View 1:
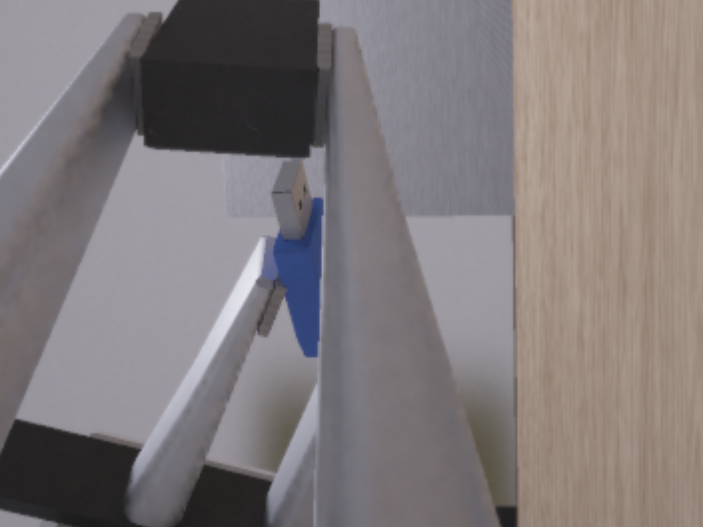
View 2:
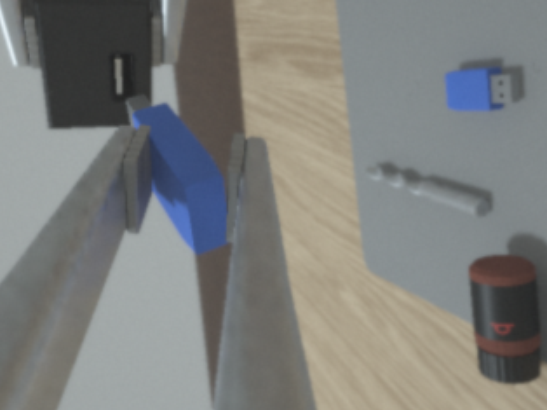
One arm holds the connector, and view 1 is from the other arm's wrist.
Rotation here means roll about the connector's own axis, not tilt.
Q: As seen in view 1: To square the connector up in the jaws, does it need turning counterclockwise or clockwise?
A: counterclockwise

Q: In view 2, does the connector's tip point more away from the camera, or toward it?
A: away

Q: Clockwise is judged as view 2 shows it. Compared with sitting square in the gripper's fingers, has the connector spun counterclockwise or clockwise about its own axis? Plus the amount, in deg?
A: counterclockwise, 8 degrees
